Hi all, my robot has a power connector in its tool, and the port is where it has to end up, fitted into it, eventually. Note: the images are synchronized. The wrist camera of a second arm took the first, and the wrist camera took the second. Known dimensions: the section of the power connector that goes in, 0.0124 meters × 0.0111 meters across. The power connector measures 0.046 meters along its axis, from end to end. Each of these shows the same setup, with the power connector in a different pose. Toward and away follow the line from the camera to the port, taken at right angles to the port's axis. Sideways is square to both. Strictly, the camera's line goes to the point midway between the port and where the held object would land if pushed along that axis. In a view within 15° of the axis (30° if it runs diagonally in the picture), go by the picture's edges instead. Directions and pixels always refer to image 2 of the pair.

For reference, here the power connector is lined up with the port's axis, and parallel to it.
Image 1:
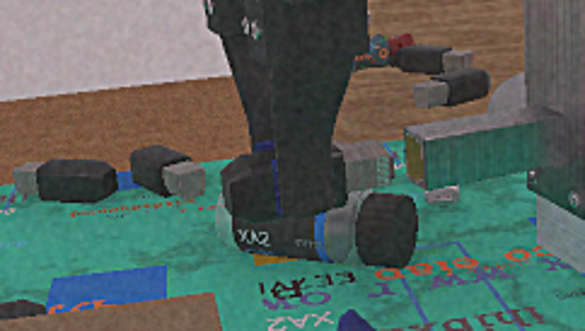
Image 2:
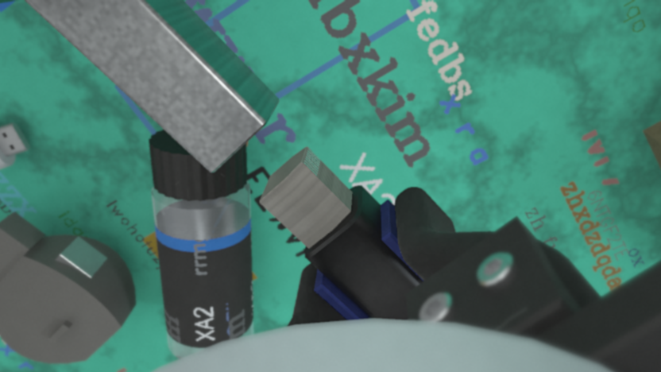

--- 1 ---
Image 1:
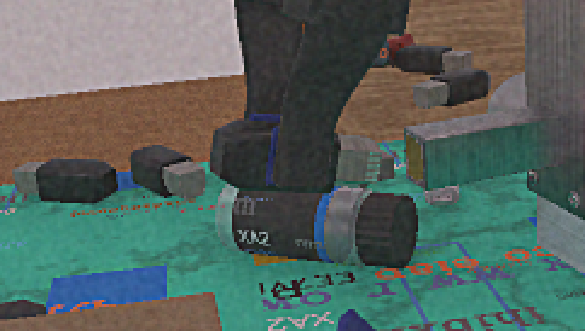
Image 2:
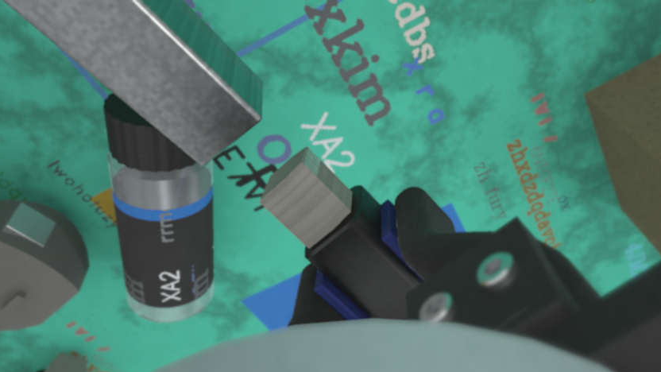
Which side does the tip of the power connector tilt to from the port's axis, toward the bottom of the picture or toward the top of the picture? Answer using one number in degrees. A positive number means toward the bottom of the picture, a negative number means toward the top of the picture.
-2

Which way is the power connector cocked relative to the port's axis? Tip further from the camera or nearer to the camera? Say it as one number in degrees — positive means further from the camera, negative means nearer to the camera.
14

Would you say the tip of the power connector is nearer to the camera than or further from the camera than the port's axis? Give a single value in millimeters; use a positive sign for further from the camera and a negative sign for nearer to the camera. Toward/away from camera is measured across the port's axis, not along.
-1

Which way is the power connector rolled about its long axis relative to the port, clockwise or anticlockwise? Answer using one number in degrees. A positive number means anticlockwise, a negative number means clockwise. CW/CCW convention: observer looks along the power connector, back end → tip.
0

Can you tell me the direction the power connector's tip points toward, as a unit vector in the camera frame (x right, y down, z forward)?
[-0.67, -0.68, -0.29]

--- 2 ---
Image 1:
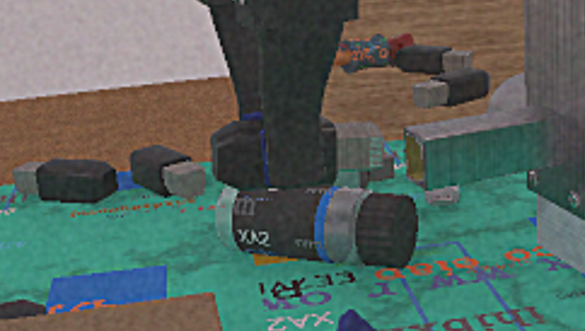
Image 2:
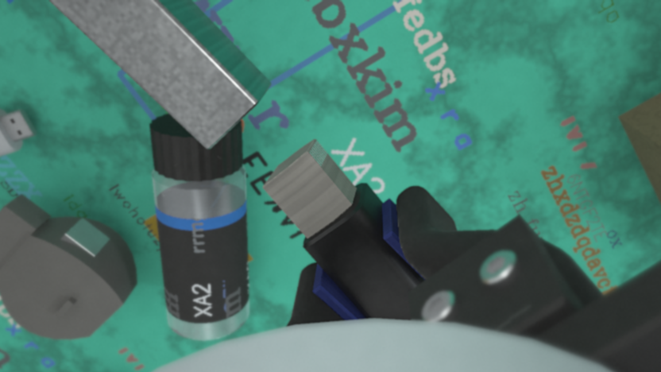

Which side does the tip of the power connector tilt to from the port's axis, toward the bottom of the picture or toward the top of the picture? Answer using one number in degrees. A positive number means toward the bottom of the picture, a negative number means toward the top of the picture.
-5

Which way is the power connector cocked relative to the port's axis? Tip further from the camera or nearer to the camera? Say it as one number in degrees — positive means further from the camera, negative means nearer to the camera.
4

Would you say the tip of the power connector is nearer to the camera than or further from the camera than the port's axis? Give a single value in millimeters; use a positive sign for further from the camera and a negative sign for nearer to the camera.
-7

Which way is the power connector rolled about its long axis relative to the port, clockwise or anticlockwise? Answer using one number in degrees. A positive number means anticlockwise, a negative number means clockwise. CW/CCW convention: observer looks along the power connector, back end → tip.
2

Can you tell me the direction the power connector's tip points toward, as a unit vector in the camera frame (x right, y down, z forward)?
[-0.62, -0.75, -0.22]

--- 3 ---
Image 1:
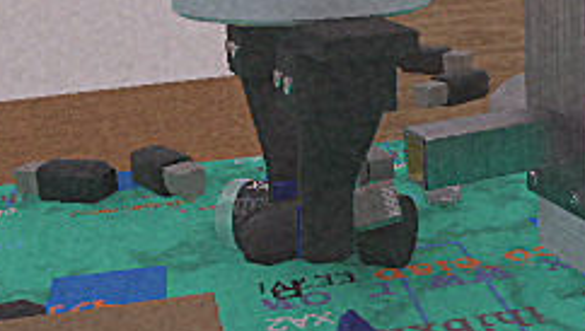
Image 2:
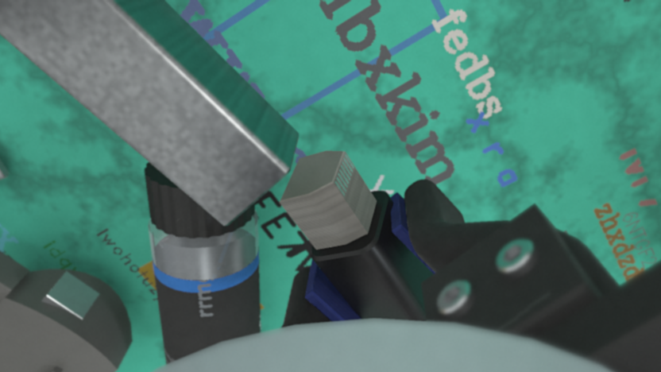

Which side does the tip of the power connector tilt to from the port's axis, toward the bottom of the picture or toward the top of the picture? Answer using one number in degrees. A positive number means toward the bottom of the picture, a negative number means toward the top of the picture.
-9

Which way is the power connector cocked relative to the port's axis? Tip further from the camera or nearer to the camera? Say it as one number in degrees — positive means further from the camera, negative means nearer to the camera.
-15

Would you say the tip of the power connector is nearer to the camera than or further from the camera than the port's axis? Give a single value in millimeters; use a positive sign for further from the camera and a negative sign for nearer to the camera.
8

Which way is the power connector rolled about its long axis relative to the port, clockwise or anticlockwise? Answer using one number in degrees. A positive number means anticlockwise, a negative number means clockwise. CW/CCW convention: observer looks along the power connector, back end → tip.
21

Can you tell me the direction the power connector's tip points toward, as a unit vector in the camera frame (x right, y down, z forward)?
[-0.46, -0.70, -0.54]
